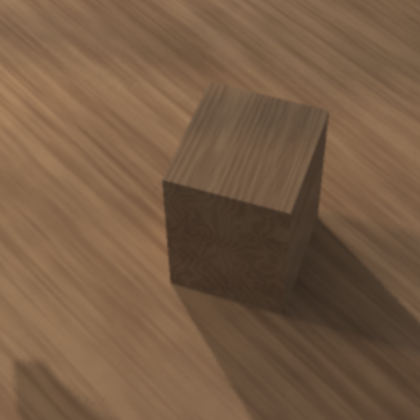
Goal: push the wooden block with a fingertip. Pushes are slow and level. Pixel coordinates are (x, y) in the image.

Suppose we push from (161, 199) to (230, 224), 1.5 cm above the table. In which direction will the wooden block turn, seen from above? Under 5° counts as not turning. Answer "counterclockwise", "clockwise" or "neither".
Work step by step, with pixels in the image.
In the image, it goes mostly right.
The center of mass is at (247, 200). Projected to the push's height, it's at (246, 231).
The push's line passes through the center of mass.
Pushing right, through the center of mass, slides it with almost no turn.
Answer: neither
